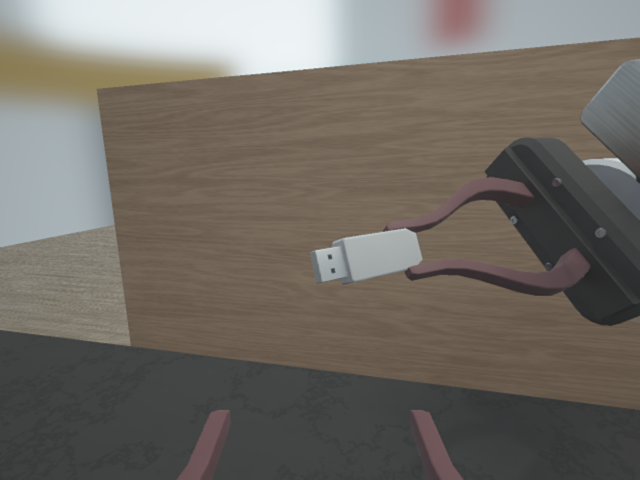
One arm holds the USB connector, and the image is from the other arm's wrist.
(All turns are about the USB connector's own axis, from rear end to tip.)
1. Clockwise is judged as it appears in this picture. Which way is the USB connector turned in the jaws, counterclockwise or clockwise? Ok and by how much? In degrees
Clockwise, 24 degrees
